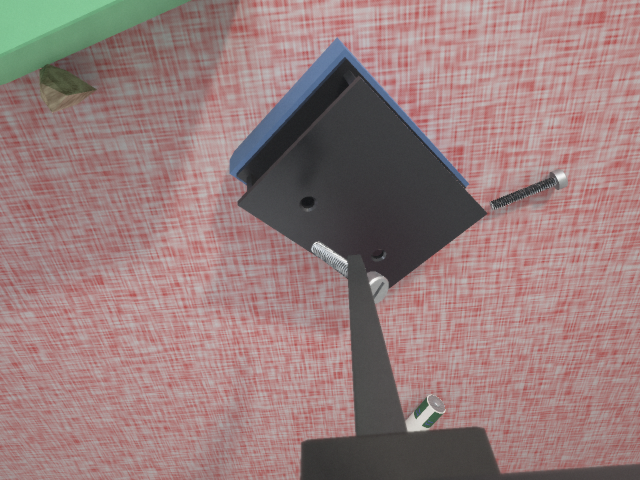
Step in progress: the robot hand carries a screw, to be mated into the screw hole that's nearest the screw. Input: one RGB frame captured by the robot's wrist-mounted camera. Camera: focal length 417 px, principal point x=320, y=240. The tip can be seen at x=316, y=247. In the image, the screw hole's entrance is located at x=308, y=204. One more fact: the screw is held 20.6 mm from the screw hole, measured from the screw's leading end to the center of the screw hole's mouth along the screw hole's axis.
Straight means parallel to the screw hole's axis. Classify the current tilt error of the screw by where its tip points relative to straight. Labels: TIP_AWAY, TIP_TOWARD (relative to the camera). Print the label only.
TIP_AWAY

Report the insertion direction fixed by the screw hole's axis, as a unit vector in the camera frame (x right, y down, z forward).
[-0.17, -0.63, 0.76]

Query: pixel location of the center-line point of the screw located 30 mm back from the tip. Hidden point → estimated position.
x=367, y=284

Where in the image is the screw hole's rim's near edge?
x=306, y=198

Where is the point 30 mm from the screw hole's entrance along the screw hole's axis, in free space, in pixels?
x=321, y=253

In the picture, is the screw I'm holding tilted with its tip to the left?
Yes

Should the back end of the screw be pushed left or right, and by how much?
Left, 24°

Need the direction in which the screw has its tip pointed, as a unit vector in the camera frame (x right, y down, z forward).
[-0.53, -0.36, 0.77]

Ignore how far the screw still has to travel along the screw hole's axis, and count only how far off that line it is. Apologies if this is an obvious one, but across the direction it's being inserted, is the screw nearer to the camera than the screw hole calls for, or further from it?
further

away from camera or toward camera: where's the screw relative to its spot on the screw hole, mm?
away from camera, 5 mm

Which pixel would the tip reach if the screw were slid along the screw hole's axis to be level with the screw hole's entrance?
x=308, y=214
